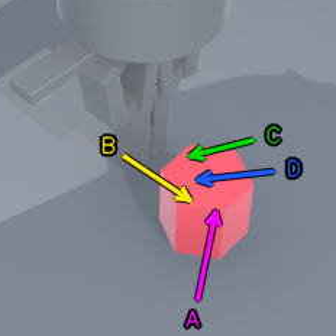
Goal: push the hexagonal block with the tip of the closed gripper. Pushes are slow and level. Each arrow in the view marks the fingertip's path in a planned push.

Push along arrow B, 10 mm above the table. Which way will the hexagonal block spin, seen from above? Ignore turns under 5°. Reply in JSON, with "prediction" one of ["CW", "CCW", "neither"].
{"prediction": "neither"}
